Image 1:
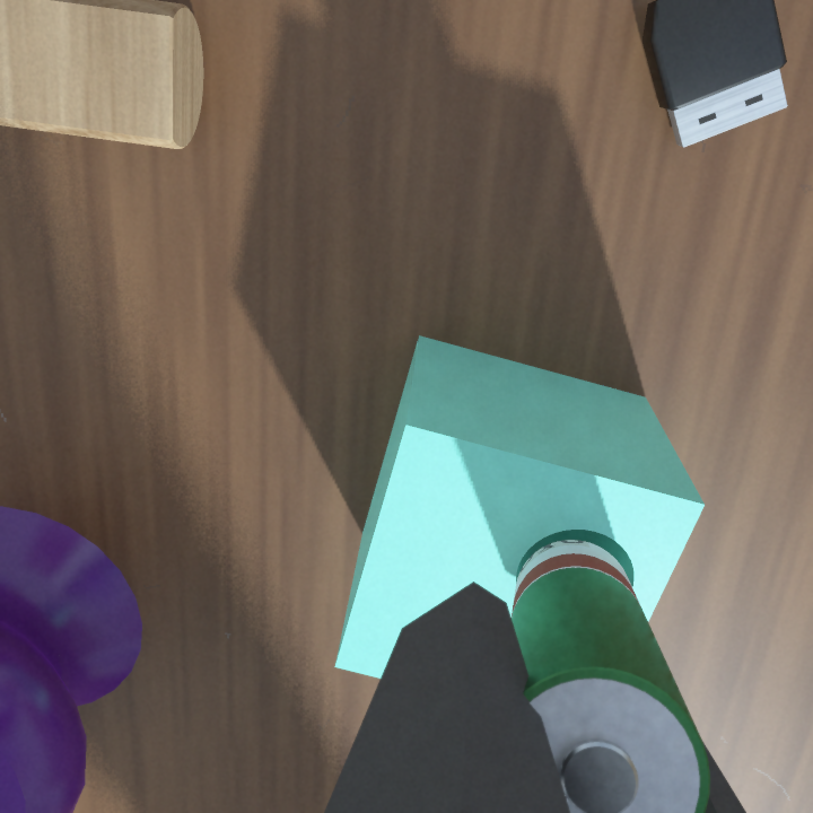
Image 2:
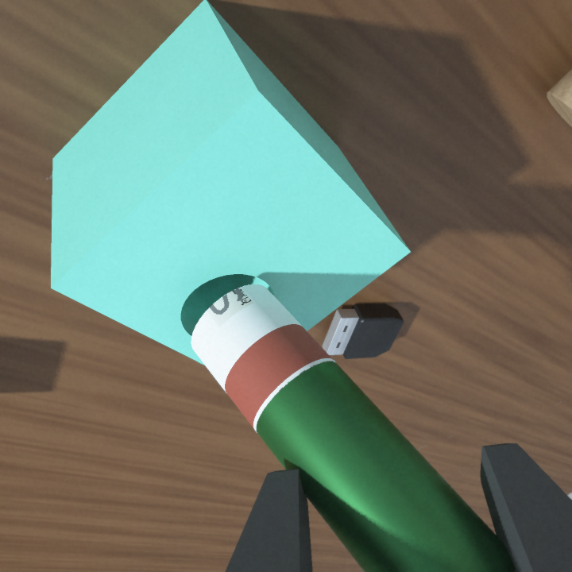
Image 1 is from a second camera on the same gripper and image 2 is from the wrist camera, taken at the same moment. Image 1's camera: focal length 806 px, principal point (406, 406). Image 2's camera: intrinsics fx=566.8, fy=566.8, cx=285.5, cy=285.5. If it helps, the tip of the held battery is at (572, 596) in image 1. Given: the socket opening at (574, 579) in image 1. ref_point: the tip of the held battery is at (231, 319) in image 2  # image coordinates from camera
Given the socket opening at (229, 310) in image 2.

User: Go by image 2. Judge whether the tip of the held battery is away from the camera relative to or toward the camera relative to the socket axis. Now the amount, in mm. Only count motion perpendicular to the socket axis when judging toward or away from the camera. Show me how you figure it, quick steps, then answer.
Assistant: Image 2: leading end at (231, 319), socket at (229, 310)
Image 1: leading end at (572, 596), socket at (574, 579)
Let g be the gap along the axis, d the offset away from image 2's camera, and s the offset to the right in image 2
s ≈ -0.1 mm
In image 2 it looks 2.1 mm out along the axis: 0.72 g + 0.69 d = 2.1
In image 1 it looks 2.9 mm out along the axis: 0.59 g - 0.39 d - 0.71 s = 2.9
Solving: g = 4.0 mm, d = -1.2 mm
=> toward, 1.2 mm
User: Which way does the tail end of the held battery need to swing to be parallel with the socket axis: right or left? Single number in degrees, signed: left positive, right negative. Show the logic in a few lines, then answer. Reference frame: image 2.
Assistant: Leading end at (231, 319)
50 mm back along its center line: (388, 505)
If it were straight, that would be at (297, 541)
The difference has a component of 102.5 px right
At about 5.9 px/mm, that's 102.5 / 5.9 = 17.4 mm
Its tail end leans asin(17.4 / 50) = 20° that way, so its leading end points left
=> 20
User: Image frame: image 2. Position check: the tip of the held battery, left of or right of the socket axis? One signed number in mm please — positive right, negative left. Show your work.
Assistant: Leading end at (231, 319), socket at (229, 310)
Gap along the axis ≈ 4.0 mm
Pushed straight in, it lands at (227, 307)
Its miss has a component of 0.6 px left
Scale that way ≈ 4.45 px/mm
Offset = 0.6 / 4.45 = 0.1 mm
=> -0.1
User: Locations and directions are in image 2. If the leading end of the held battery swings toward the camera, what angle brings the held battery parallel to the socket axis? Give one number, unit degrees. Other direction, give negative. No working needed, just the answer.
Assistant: -11
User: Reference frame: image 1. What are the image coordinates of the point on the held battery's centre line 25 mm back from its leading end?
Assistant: (578, 637)
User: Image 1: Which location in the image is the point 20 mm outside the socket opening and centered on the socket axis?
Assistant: (590, 651)
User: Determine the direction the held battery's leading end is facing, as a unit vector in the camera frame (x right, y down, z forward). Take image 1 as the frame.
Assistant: [0.17, -0.02, 0.99]
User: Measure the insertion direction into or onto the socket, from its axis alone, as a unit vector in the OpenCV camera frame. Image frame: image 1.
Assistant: [0.06, -0.39, 0.92]
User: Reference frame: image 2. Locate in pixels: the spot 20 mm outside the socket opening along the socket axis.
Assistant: (249, 379)
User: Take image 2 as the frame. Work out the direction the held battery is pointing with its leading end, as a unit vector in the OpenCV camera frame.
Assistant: [-0.61, -0.64, 0.48]
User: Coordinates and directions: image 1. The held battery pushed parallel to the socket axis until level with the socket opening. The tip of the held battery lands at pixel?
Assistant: (570, 583)
